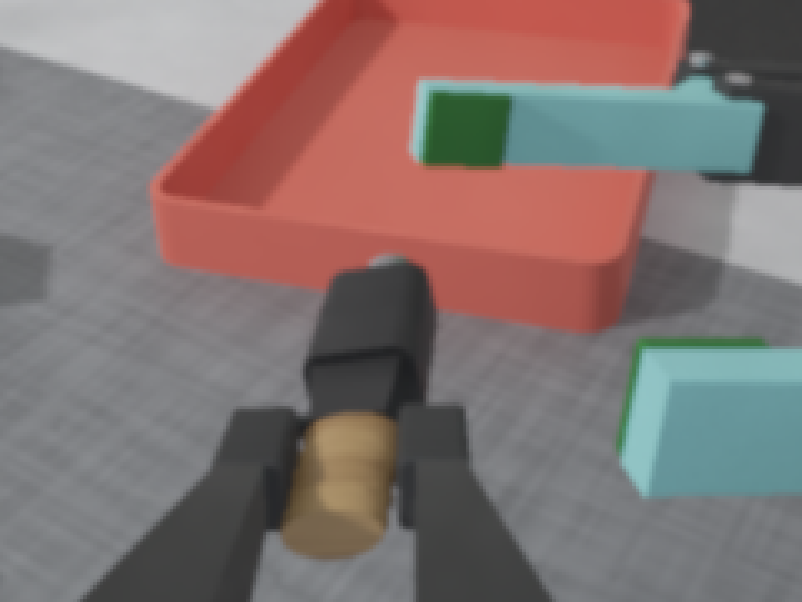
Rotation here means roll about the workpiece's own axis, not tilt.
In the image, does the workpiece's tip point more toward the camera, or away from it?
away
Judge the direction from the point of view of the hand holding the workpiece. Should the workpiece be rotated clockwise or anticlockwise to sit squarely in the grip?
clockwise
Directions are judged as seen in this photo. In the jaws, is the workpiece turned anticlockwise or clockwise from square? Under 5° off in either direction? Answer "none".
anticlockwise
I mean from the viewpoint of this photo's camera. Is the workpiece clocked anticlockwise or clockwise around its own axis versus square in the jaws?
anticlockwise
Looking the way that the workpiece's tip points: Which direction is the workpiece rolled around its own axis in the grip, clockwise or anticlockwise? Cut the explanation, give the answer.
anticlockwise
